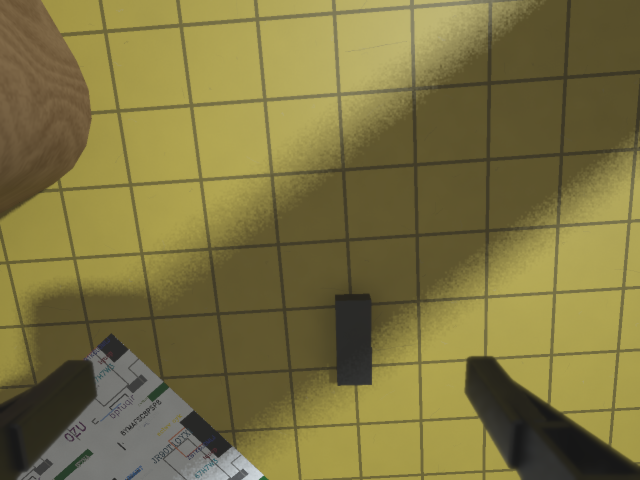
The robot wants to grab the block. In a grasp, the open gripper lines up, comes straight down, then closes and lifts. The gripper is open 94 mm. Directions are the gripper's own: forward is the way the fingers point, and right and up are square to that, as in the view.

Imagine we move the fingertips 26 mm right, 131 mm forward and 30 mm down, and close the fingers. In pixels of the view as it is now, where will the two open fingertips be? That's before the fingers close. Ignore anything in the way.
(268, 304) and (430, 302)

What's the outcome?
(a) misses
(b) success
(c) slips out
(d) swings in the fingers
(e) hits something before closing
b

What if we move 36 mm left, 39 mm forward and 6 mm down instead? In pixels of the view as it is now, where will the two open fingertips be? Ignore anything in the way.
(57, 336) and (323, 334)

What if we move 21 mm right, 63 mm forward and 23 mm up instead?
(228, 237) and (468, 234)

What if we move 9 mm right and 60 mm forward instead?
(199, 297) and (436, 294)

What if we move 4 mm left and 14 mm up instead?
(72, 327) and (451, 322)

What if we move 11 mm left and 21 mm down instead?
(65, 451) and (418, 449)

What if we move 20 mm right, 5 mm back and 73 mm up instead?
(135, 71) and (594, 62)

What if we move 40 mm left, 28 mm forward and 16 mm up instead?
(11, 285) and (309, 281)
